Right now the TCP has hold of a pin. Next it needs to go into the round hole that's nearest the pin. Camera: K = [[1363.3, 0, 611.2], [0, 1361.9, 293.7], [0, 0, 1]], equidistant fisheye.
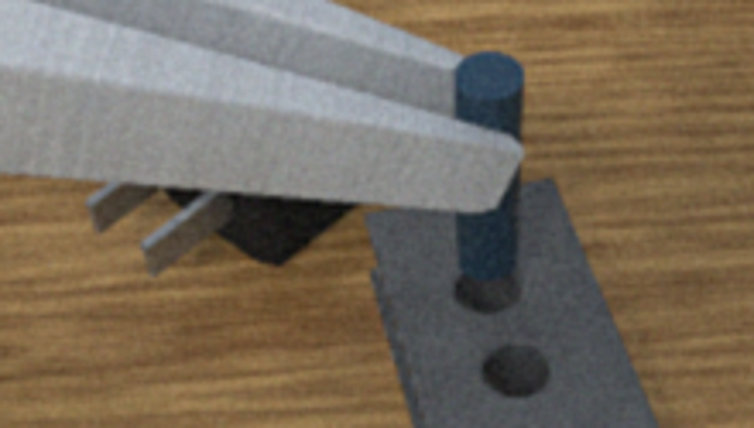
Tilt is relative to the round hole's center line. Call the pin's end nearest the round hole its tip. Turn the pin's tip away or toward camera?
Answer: toward
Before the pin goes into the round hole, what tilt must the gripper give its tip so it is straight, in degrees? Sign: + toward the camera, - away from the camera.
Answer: +3°
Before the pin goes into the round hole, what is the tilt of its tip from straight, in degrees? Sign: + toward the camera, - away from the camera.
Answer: -3°
